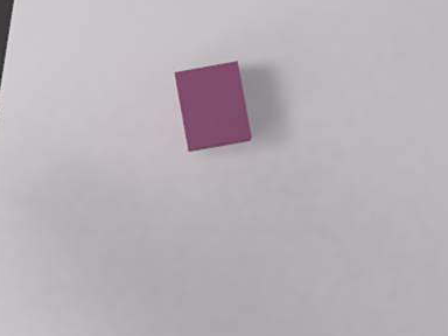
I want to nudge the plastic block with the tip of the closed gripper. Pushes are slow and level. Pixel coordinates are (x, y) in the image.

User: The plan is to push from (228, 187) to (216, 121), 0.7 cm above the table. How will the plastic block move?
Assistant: It slides along with almost no turn.
